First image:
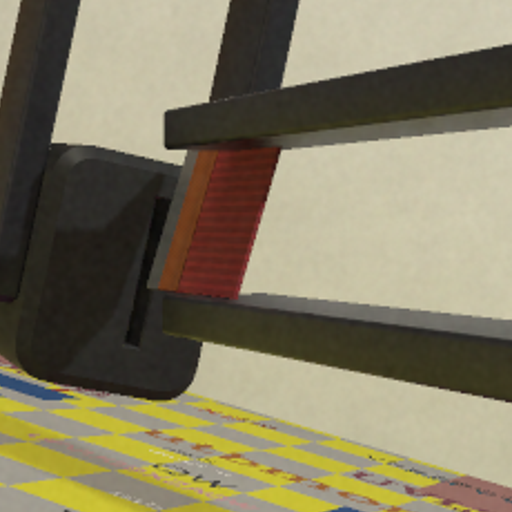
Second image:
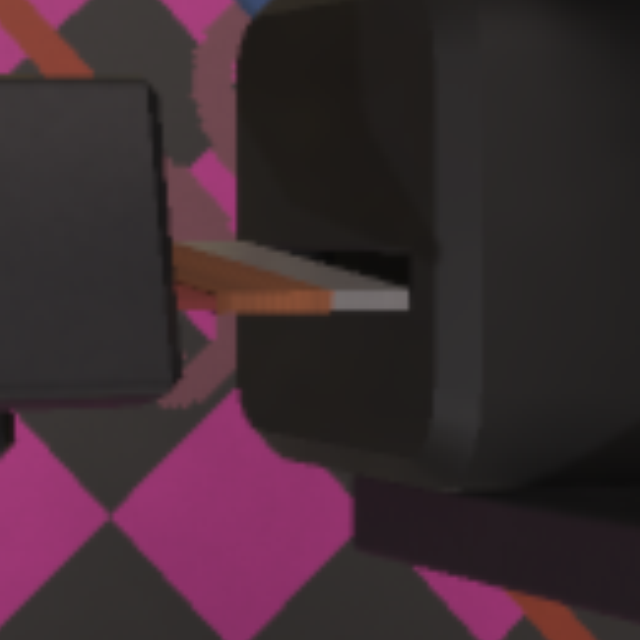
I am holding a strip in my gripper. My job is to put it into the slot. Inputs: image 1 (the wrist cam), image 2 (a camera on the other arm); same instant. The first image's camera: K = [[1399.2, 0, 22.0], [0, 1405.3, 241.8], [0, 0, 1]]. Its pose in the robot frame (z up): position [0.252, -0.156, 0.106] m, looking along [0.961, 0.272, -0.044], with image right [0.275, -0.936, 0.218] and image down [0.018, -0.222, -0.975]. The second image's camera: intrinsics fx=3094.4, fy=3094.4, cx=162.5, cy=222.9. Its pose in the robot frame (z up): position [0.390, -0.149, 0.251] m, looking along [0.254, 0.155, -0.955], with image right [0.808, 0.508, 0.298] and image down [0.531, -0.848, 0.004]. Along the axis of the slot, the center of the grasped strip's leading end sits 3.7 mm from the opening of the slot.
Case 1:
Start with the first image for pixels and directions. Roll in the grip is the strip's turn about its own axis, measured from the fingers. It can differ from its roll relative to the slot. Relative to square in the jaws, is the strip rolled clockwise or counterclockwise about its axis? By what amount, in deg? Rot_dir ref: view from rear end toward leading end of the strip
clockwise, 18°
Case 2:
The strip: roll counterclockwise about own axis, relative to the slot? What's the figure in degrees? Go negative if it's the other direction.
-6
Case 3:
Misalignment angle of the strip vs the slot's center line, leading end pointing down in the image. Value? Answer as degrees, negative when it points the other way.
+4
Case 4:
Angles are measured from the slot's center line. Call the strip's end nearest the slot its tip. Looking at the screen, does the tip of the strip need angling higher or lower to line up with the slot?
Higher
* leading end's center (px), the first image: (170, 219)
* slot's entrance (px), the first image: (148, 273)
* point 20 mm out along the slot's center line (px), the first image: (205, 291)
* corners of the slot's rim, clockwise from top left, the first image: (157, 197), (171, 201), (139, 347), (125, 345)
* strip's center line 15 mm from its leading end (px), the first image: (217, 219)
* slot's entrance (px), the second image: (333, 271)
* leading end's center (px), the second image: (321, 273)
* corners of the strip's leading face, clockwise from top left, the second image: (244, 241), (409, 289), (408, 309), (243, 259)
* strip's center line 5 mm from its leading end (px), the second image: (231, 275)
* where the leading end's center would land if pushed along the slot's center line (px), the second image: (389, 273)
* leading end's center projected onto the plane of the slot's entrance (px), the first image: (160, 217)
